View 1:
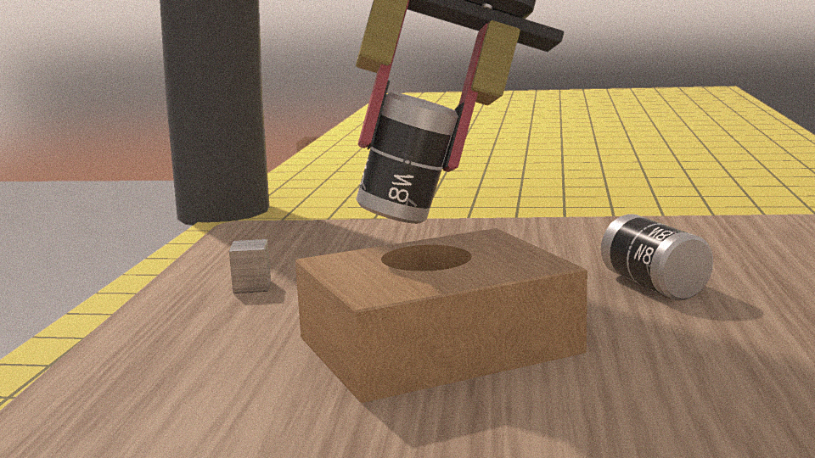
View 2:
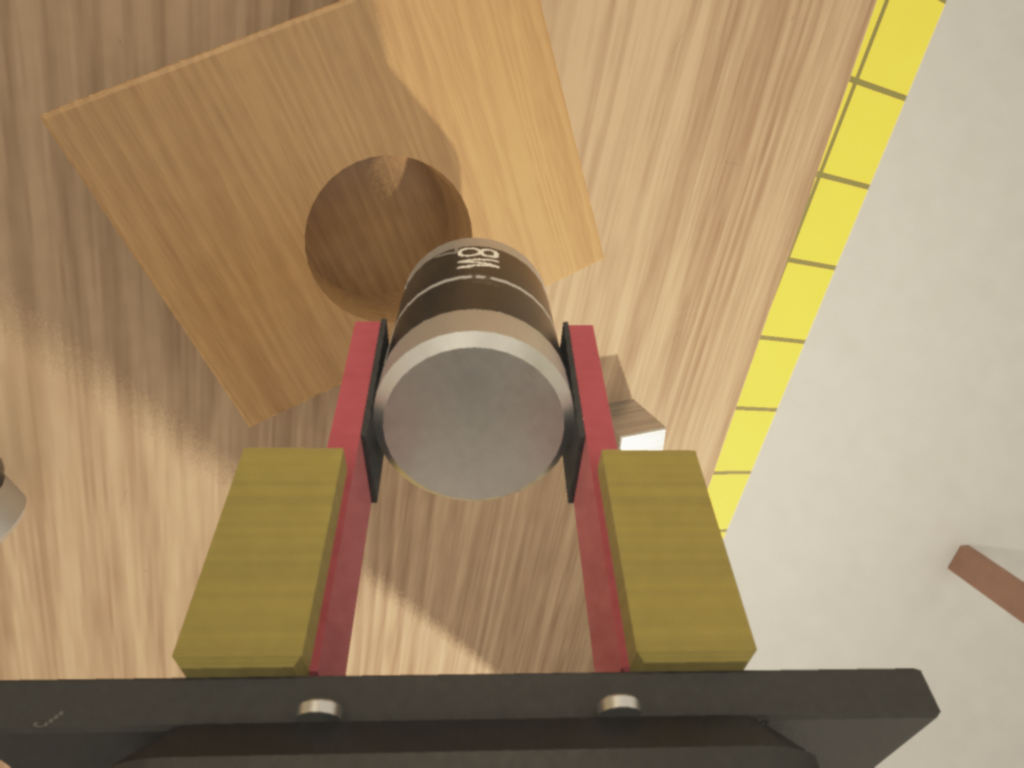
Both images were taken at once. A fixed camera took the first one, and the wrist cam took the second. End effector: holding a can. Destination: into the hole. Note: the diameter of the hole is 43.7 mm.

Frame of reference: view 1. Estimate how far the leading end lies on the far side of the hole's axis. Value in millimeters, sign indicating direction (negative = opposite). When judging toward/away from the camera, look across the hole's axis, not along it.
11

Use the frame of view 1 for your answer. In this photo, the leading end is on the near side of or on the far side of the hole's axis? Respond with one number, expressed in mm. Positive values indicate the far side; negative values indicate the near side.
11

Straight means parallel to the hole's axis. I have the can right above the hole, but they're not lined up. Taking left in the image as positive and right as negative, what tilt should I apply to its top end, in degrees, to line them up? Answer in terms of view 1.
19°

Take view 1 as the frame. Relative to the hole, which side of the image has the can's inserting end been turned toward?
Left

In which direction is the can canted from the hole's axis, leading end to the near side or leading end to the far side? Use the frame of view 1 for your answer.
Near side
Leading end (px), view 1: (390, 212)
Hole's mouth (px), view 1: (426, 257)
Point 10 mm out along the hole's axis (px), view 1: (425, 237)
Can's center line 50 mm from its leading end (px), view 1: (419, 113)
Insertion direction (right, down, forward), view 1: [0.04, 0.97, 0.26]
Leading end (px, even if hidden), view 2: (475, 305)
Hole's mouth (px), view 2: (392, 243)
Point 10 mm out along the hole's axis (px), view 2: (401, 253)
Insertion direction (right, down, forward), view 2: [-0.36, -0.43, 0.83]
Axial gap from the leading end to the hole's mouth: 20 mm
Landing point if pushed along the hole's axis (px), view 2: (452, 281)
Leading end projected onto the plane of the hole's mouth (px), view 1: (392, 252)
